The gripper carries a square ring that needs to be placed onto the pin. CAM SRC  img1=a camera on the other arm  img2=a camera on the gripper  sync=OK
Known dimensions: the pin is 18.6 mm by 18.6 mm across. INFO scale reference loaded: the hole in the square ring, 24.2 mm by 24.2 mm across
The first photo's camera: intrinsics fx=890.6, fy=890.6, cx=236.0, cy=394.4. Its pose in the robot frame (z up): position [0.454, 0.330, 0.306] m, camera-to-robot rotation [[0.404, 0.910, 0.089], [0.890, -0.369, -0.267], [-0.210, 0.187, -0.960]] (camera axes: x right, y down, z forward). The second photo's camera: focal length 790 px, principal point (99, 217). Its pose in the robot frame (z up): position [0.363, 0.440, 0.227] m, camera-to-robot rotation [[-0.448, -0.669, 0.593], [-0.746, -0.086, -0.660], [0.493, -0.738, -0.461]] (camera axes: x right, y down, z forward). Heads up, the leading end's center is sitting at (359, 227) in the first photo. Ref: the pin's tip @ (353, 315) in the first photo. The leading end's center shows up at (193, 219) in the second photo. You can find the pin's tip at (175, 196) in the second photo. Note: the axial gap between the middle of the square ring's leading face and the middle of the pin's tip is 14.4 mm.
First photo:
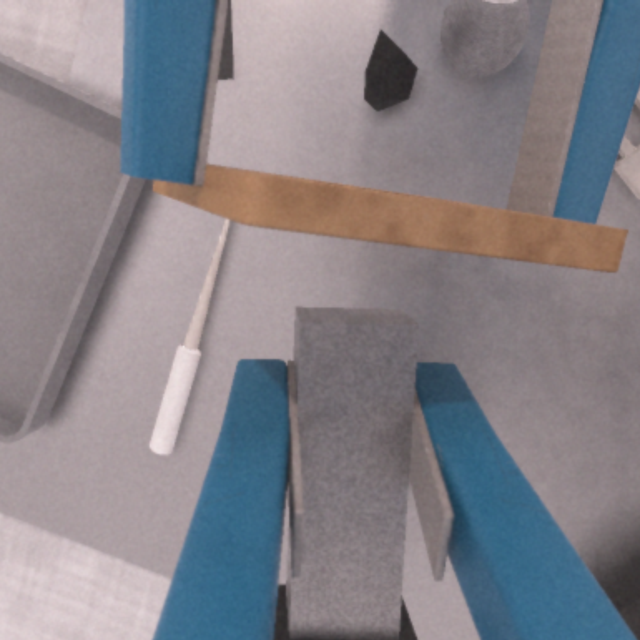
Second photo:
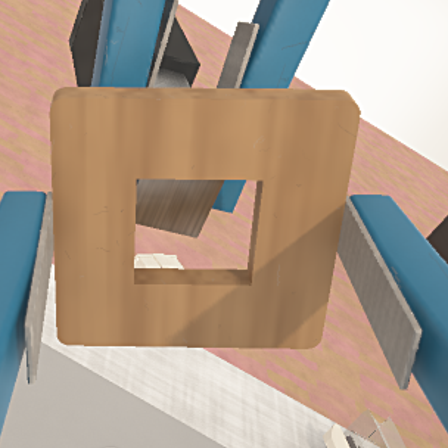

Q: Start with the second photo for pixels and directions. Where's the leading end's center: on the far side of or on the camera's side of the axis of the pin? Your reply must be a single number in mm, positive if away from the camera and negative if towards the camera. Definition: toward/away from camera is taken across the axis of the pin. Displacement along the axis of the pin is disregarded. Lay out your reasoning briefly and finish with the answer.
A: The second photo: leading end at (193, 219), pin at (175, 196)
The first photo: leading end at (359, 227), pin at (353, 315)
Let g be the gap along the axis, d the offset away from the second photo's camera, and s the offset to the right in the second photo
s ≈ 2.1 mm
In the second photo it looks 5.7 mm out along the axis: 0.55 g + 0.84 d - 0.01 s = 5.7
In the first photo it looks 13.9 mm out along the axis: 0.99 g + 0.09 d - 0.09 s = 13.9
Solving: g = 14.5 mm, d = -2.7 mm
Final answer: -2.7
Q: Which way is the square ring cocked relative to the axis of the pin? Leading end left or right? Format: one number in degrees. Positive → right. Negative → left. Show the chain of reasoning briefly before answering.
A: Leading end at (193, 219)
10 mm back along its center line: (197, 244)
If it were straight, that would be at (203, 247)
The difference has a component of 4.4 px left
At about 5.17 px/mm, that's 4.4 / 5.17 = 0.9 mm
Its back end leans asin(0.9 / 10) = 5° that way, so its leading end points right
Final answer: 5
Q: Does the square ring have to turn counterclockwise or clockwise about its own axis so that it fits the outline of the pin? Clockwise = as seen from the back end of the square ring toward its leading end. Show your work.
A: Across its leading end, its midline runs from (55, 217) to (332, 220)
Matched to the pin, that would run from (61, 178) to (319, 257)
So it's rolled about 18° counterclockwise
Final answer: Clockwise
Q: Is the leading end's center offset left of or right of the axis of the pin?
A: Right
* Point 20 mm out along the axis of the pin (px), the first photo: (358, 192)
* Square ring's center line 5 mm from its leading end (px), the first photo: (365, 195)
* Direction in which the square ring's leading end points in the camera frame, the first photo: [-0.15, 0.96, 0.25]
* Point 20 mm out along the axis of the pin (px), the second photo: (192, 248)
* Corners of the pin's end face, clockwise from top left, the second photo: (151, 150), (229, 171), (197, 238), (122, 220)
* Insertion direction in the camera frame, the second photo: [-0.09, -0.54, 0.83]
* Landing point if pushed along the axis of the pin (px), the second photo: (180, 183)
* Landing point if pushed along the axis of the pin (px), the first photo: (355, 317)
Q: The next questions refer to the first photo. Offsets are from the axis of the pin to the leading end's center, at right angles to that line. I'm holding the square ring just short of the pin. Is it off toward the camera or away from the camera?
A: It's off toward the camera.
